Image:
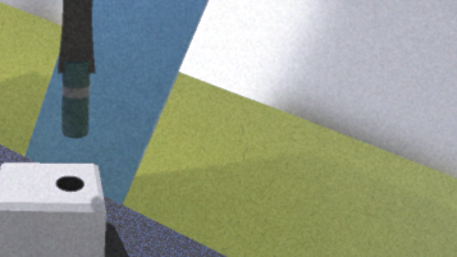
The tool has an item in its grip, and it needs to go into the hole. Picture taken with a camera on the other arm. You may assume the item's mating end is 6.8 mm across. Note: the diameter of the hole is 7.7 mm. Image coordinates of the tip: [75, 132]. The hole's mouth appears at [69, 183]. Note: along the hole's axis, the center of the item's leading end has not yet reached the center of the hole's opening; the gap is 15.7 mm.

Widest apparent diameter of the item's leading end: 27 px
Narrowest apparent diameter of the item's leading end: 13 px
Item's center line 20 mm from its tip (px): [76, 57]
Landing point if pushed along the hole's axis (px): [74, 185]
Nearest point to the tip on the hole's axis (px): [70, 131]

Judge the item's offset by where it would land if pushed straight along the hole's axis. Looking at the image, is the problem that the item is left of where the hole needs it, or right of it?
It's right of it.

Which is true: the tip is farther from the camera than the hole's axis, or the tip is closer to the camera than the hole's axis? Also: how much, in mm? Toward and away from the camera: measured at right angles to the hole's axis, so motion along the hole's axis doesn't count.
0.6 mm closer
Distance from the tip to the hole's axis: 1.2 mm
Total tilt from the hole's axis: 0°
